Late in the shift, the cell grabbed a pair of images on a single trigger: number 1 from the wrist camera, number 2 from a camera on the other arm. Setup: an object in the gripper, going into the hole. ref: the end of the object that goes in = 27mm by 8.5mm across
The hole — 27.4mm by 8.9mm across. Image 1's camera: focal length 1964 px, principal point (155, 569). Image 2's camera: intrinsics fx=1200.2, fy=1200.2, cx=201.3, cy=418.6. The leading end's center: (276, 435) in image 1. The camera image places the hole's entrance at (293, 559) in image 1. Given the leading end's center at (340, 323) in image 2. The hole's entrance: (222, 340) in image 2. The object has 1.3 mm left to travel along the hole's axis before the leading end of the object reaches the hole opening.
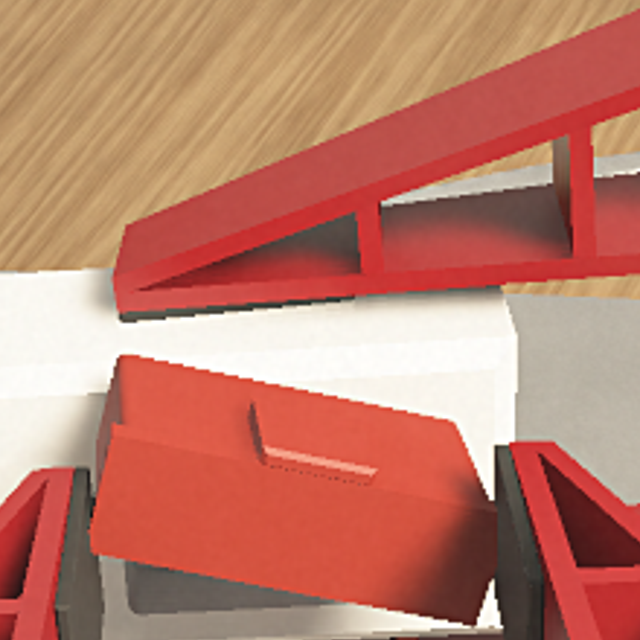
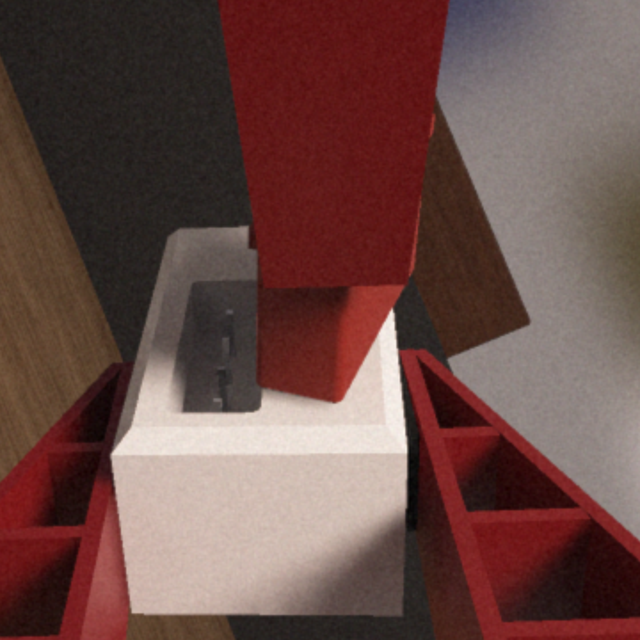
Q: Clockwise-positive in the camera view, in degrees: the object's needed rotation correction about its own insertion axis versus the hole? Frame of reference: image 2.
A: -17.9°
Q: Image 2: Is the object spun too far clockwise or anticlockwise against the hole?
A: clockwise
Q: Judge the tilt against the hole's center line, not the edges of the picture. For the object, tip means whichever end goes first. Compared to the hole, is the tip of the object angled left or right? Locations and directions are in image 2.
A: Left.
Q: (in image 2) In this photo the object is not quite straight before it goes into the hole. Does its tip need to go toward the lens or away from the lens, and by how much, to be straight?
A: Toward the lens, 4.5°
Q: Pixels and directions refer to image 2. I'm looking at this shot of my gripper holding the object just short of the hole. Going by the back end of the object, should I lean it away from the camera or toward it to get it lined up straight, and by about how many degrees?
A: Away from the camera, 4.5°
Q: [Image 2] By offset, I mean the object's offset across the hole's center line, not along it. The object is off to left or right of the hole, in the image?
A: Right
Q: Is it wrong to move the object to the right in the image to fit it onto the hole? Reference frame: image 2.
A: Yes
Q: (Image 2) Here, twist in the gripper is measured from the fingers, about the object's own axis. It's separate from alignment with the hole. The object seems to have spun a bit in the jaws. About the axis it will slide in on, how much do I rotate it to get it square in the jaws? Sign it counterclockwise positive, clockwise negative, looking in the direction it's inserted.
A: 17.8°
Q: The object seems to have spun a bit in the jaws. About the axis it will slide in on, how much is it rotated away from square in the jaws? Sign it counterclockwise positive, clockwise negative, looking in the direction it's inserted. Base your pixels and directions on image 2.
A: -17.8°
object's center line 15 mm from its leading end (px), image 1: (296, 520)
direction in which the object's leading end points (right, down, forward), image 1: [-0.04, -0.46, 0.89]
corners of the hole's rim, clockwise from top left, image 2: (191, 281), (271, 279), (260, 412), (164, 413)
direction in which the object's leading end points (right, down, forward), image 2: [0.02, 0.79, 0.61]
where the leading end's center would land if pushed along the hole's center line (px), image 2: (340, 334)
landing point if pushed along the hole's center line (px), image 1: (276, 428)
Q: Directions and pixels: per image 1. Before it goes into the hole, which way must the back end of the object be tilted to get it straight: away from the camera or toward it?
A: The back end must be tilted 3.1° away from the camera.
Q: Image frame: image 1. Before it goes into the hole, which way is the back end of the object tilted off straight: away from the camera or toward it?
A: The back end is tilted 3.1° toward the camera.
